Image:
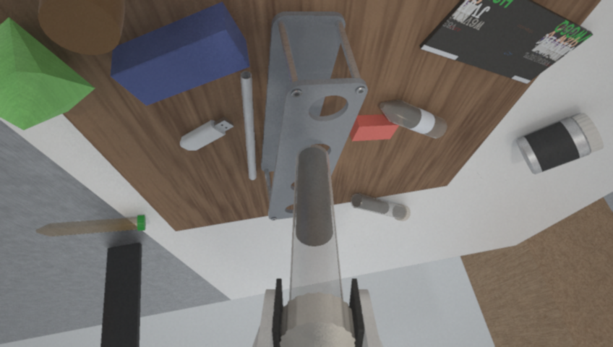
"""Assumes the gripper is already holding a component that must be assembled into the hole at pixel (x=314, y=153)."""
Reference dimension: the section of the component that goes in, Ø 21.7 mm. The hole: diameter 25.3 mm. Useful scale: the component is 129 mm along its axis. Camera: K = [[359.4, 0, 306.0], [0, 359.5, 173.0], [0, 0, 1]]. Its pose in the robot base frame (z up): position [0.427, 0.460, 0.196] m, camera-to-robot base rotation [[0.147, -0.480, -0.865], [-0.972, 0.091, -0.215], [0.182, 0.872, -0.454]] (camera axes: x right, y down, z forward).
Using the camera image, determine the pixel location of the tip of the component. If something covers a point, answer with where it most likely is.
x=312, y=158

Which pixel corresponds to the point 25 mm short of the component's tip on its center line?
x=312, y=179

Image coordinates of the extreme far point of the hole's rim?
x=316, y=160

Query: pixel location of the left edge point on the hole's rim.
x=298, y=156

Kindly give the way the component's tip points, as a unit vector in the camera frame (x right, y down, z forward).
[0.00, -0.55, 0.84]

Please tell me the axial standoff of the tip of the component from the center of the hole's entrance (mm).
19.3 mm

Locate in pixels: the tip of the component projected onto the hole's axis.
x=319, y=175

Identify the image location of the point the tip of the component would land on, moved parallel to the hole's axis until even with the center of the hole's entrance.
x=306, y=133

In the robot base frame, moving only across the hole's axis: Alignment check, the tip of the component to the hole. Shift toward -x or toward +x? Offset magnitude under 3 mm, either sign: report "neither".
-x

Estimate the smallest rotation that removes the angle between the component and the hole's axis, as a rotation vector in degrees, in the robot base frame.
[14, -28, 0]

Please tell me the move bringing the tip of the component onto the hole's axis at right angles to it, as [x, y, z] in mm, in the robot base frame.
[-26.2, -9.9, 0.0]

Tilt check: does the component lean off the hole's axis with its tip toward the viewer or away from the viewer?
away

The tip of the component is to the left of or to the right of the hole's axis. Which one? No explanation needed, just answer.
left

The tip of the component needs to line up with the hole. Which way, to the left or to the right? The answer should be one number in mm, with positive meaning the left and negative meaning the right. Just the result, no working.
-2.3

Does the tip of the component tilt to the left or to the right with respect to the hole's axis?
right

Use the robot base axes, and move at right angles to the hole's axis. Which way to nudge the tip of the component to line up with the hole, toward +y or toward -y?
-y

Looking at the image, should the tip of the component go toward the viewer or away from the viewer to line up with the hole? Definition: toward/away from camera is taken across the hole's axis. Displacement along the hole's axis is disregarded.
away

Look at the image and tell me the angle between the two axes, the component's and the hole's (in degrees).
30.9°
